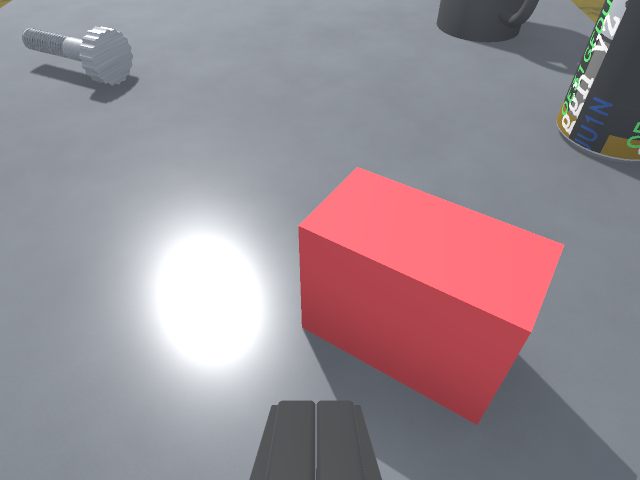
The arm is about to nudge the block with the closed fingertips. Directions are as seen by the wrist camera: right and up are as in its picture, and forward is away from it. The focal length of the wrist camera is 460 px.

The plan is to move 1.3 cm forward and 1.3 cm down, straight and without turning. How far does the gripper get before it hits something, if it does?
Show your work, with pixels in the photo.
Path of the gripper's tip: (315, 420) to (315, 447)
Height above the table: 3.9 cm to 2.1 cm
Nothing is in the way.
Answer: All the way

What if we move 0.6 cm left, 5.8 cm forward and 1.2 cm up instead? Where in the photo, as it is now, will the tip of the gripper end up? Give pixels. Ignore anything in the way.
(301, 331)
